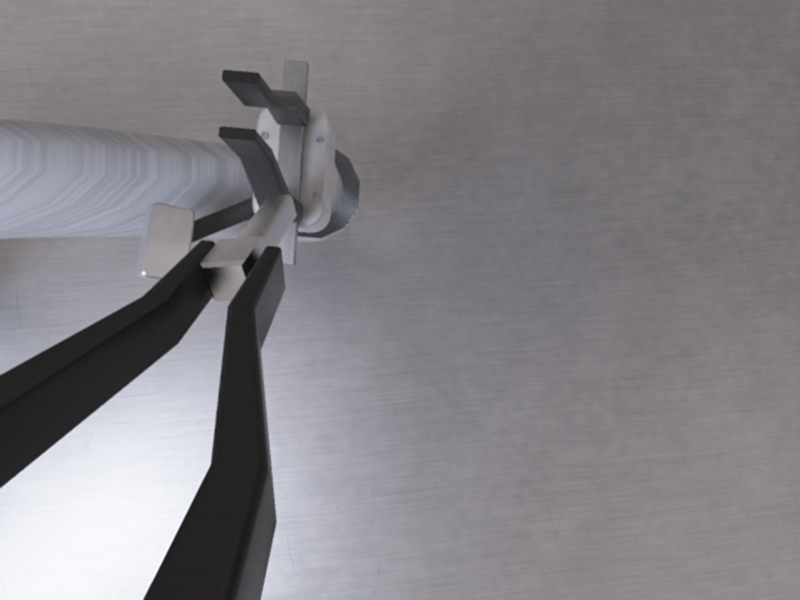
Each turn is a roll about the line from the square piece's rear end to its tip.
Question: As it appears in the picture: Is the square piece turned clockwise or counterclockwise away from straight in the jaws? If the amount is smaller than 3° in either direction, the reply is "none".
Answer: counterclockwise
